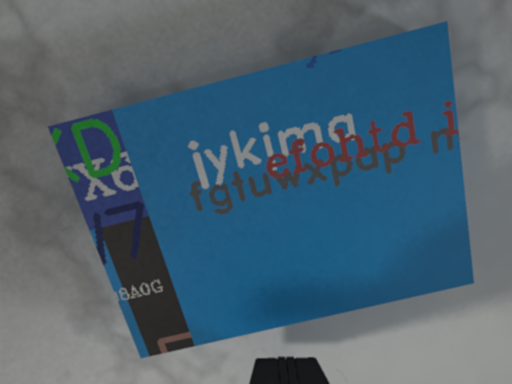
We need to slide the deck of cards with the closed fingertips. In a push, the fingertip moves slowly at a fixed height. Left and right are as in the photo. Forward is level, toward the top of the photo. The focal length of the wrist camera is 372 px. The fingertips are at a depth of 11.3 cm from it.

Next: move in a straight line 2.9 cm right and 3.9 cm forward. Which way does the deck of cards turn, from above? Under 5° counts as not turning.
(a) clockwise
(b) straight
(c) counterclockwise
c

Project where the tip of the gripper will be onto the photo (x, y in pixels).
[392, 247]
